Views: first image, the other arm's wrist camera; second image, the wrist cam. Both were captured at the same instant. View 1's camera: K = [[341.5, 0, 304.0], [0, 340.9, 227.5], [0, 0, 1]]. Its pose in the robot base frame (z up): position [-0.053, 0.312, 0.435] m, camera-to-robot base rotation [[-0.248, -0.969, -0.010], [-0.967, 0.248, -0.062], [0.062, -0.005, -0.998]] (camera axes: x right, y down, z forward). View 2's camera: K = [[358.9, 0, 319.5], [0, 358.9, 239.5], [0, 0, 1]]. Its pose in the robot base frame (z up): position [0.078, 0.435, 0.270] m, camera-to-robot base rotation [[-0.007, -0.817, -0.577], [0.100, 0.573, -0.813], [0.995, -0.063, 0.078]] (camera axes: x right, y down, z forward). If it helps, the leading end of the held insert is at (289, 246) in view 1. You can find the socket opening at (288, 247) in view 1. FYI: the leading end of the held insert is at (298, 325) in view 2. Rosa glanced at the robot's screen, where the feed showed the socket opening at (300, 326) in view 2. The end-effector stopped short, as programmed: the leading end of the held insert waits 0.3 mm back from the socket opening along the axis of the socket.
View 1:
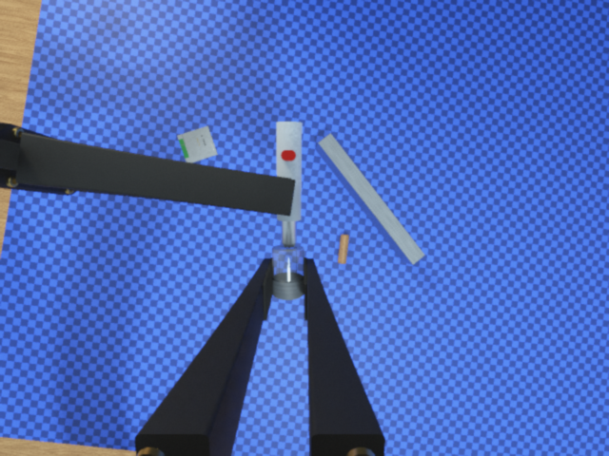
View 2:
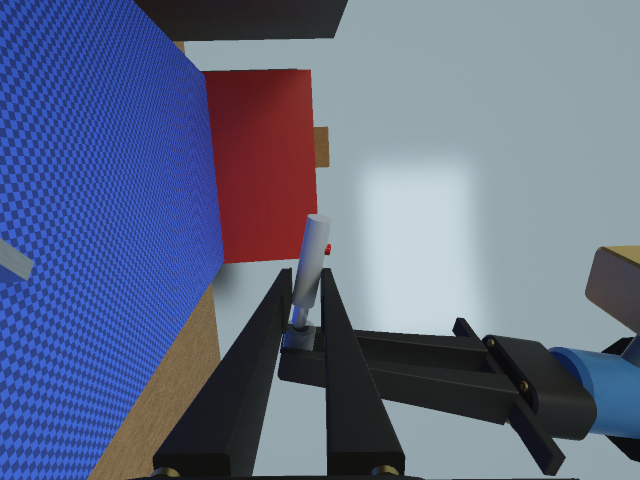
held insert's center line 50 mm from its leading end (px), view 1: (289, 139)
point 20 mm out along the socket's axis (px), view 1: (287, 206)
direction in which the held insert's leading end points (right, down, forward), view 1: [-0.01, 0.98, 0.22]
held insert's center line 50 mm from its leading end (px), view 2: (317, 233)
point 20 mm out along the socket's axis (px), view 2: (305, 292)
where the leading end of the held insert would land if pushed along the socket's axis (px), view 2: (298, 326)
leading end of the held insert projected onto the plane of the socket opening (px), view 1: (289, 246)

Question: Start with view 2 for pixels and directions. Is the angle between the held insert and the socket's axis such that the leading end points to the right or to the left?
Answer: left

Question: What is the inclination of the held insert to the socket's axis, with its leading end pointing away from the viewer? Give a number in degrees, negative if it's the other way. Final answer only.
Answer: -1

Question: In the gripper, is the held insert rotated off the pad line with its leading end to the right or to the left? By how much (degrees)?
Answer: left, 12 deg

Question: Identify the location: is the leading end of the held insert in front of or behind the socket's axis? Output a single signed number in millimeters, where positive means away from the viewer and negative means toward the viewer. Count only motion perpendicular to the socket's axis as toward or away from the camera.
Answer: 0.4

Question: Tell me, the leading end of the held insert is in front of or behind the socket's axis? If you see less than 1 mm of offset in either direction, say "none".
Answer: none

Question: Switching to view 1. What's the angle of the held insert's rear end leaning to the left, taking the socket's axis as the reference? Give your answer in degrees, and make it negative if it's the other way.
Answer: 0
